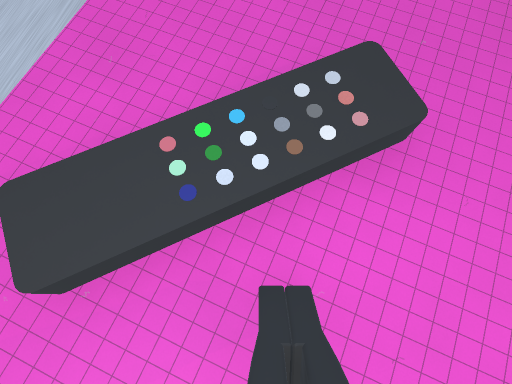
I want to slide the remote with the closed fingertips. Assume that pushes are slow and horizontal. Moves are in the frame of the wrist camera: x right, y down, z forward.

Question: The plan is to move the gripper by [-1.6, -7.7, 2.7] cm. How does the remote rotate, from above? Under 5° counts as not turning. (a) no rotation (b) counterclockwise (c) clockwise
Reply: b

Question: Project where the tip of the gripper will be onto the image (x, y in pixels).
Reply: [244, 118]

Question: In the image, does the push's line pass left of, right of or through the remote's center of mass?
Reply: Right of it
